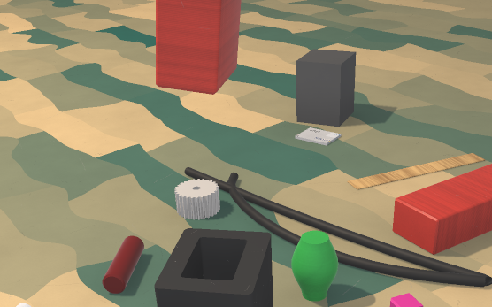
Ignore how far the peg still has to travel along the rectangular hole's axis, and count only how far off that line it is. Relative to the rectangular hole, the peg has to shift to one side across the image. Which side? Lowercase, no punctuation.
right
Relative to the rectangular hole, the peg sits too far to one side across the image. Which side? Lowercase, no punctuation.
left
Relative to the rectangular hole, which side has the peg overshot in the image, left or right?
Left
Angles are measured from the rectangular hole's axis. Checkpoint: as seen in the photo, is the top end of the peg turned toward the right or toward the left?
right
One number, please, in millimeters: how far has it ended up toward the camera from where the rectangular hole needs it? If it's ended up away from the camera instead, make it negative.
+5 mm
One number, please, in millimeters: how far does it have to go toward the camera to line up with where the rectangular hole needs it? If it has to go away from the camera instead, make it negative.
-5 mm
